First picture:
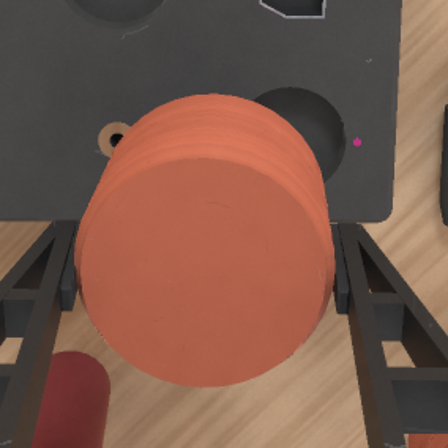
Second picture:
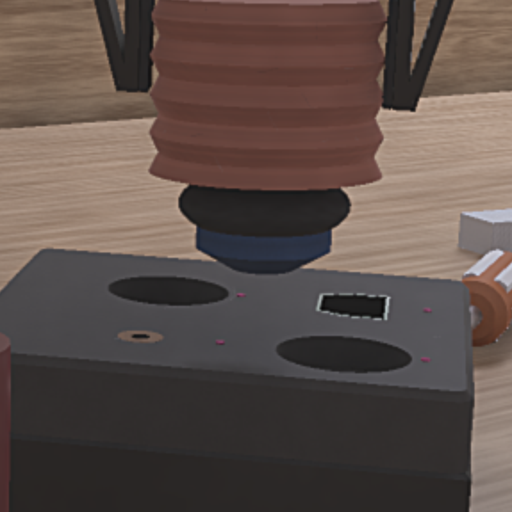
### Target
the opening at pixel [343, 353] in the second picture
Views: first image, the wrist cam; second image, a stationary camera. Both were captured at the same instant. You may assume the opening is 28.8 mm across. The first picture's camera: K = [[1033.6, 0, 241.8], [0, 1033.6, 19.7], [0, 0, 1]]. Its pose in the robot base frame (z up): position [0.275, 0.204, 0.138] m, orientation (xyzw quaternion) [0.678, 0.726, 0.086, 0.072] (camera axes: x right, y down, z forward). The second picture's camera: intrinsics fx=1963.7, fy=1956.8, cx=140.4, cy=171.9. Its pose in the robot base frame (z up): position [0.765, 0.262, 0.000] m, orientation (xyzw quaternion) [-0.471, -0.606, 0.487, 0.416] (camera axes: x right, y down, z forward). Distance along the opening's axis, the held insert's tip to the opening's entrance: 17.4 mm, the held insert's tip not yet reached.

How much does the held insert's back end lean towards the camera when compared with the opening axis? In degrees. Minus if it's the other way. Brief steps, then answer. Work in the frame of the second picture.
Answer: If it were straight, the held insert would be seen about 77° from end-on
It's seen about 79° from end-on
Its back end leans 79 - 77 = 2° away from the camera, so its tip points towards the camera
Answer: -2
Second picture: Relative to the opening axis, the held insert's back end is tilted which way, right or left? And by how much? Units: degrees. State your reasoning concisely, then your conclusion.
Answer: Tip at (262, 268)
50 mm back along its center line: (268, 31)
If it were straight, that would be at (276, 32)
The difference has a component of 8.3 px left
At about 4.85 px/mm, that's 8.3 / 4.85 = 1.7 mm
Its back end leans asin(1.7 / 50) = 2° that way, so its tip points right
Answer: 2° left
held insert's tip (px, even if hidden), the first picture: (217, 171)
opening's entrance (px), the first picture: (289, 141)
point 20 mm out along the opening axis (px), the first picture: (294, 170)
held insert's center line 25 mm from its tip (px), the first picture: (212, 210)
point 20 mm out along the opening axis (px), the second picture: (349, 261)
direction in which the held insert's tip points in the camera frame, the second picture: [-0.02, 0.99, 0.14]
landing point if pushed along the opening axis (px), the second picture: (258, 348)
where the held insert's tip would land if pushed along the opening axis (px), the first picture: (218, 146)
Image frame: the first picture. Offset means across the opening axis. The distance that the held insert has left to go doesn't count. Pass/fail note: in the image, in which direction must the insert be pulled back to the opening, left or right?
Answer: Right
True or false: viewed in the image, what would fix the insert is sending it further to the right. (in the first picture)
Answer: True
